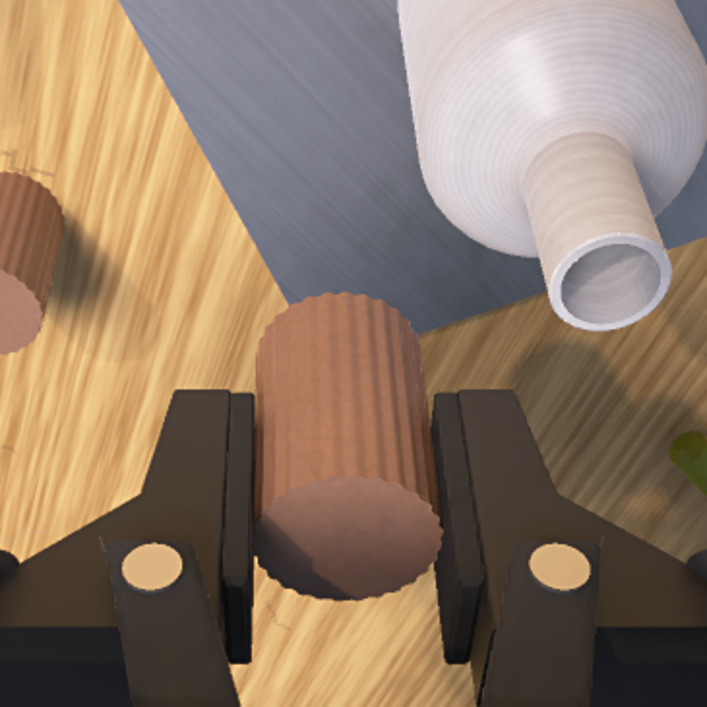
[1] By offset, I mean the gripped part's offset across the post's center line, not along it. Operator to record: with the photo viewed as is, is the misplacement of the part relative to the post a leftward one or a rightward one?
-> Leftward

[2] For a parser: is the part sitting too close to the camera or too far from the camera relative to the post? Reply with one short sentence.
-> It is too far from the camera.
